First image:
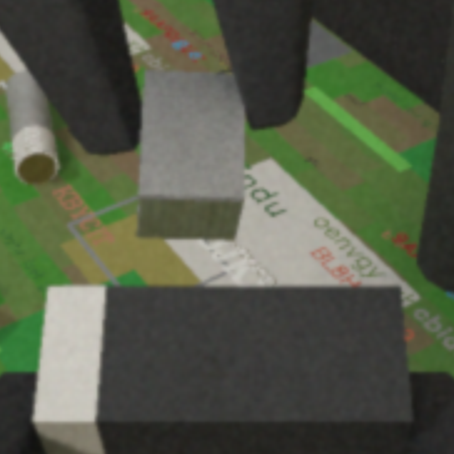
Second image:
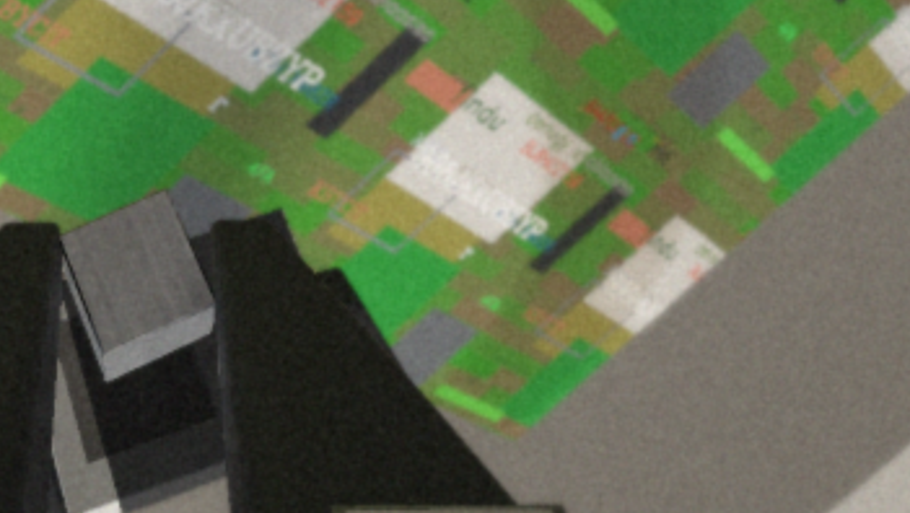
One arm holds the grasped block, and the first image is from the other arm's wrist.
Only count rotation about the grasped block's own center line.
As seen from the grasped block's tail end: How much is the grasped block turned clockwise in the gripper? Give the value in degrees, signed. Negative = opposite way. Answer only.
-23
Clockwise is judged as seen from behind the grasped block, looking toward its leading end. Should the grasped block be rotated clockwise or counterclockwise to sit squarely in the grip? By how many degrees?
Clockwise, 23 deg
